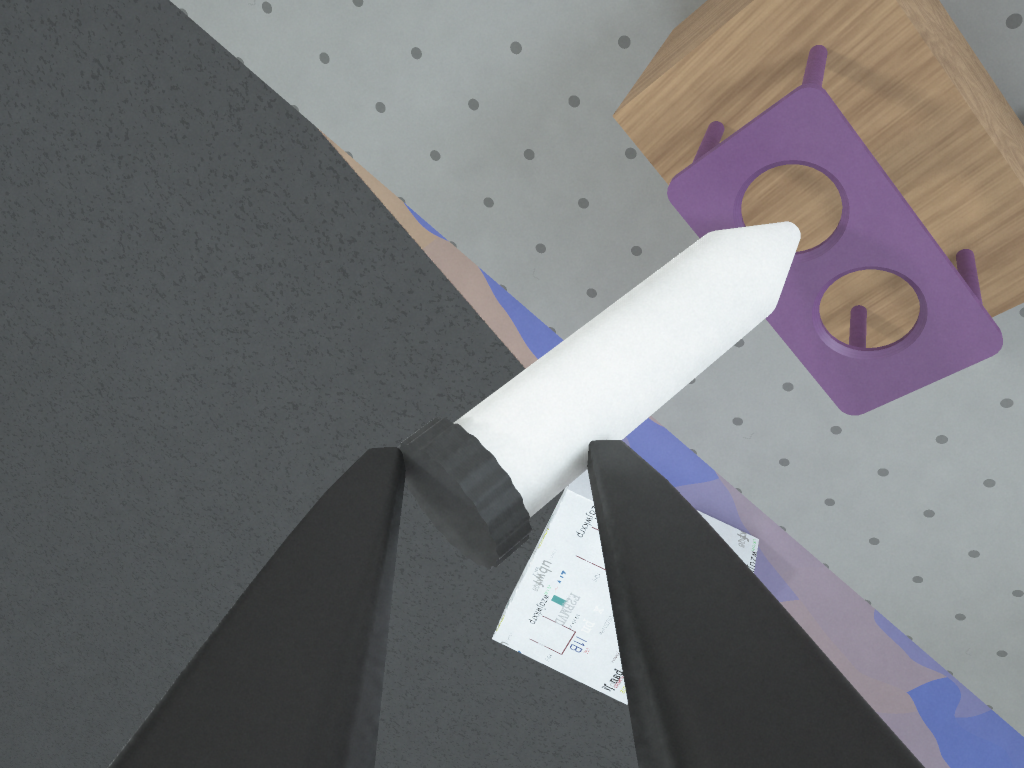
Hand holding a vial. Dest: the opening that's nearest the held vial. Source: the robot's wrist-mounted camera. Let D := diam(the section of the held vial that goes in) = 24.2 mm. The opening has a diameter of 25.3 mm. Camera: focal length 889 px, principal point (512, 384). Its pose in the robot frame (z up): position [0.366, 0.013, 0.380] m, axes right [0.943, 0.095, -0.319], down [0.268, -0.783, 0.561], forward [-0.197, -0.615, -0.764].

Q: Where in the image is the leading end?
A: (790, 232)
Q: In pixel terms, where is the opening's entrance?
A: (789, 213)
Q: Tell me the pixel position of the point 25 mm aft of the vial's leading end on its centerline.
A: (726, 282)
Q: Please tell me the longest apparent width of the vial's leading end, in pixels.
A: 24
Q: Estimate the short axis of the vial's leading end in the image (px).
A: 18
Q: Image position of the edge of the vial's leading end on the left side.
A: (779, 227)
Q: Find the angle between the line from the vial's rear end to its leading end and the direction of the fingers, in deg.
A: 52.9
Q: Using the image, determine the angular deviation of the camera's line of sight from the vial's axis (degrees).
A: 45.8
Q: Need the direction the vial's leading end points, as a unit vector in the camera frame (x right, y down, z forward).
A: [0.73, -0.54, 0.42]
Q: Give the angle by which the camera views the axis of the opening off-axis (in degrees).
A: 24.3
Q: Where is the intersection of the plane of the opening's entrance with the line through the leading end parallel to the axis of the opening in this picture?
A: (793, 211)
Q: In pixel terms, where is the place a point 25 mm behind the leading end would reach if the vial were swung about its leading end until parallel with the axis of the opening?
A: (781, 280)
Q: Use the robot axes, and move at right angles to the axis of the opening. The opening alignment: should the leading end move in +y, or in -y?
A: -y
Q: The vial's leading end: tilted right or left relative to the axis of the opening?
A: Right
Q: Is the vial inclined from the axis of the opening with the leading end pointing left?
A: No
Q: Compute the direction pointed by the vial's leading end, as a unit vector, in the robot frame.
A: [0.46, 0.24, -0.86]
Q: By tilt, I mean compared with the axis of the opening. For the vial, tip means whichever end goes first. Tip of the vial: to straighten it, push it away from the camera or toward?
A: Away
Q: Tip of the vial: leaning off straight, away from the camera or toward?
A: Toward
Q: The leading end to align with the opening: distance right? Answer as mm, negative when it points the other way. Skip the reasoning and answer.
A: -0.9
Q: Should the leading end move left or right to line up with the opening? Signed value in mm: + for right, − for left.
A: -0.9
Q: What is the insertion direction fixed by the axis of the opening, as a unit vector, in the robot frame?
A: [0.00, 0.00, -1.00]
